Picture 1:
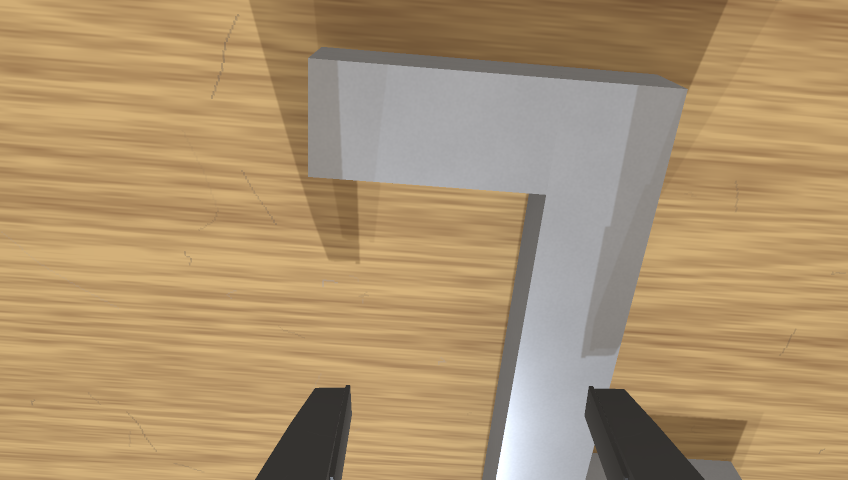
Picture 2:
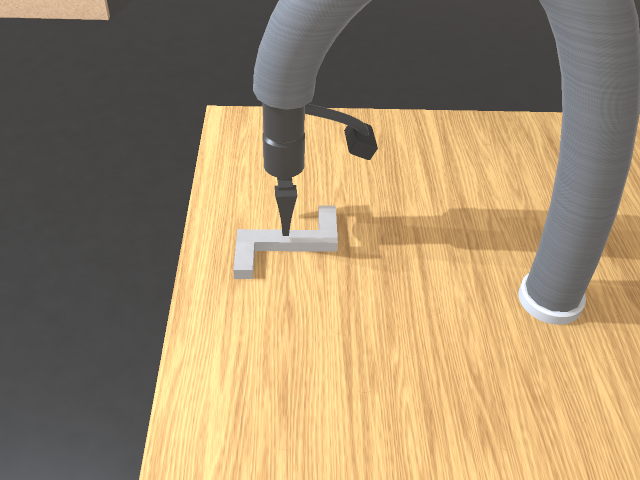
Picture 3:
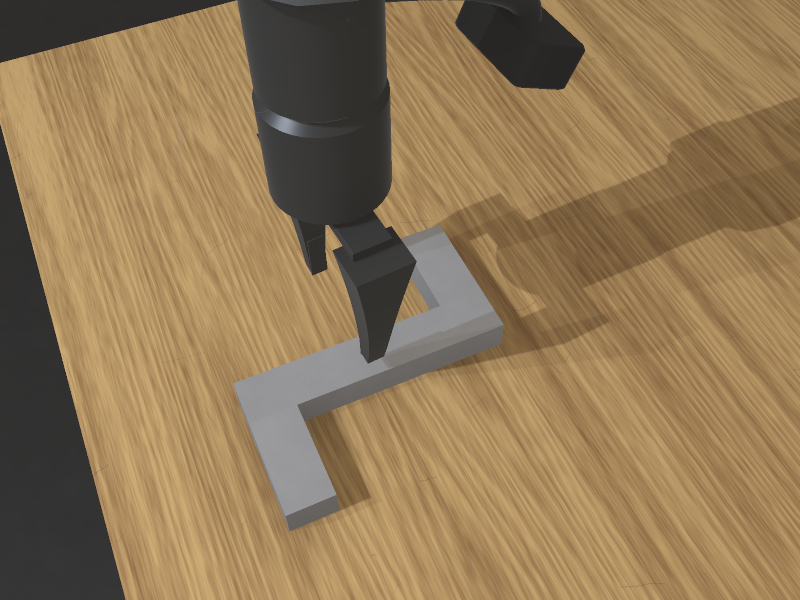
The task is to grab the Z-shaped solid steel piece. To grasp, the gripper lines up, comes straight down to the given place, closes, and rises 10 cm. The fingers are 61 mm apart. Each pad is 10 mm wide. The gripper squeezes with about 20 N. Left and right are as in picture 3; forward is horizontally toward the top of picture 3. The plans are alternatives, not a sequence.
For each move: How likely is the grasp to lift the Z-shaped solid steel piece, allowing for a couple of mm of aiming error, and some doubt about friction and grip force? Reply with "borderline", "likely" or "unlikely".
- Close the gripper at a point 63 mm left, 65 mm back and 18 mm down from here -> unlikely
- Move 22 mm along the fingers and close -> unlikely
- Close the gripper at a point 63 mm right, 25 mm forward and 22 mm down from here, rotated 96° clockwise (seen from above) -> borderline
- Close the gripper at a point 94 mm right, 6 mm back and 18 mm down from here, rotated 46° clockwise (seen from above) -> unlikely
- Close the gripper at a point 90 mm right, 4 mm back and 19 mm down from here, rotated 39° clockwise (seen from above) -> unlikely
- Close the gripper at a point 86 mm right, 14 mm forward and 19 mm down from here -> unlikely
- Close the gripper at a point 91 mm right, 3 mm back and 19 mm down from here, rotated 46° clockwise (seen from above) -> unlikely
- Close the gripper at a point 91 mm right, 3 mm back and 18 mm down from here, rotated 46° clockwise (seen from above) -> unlikely
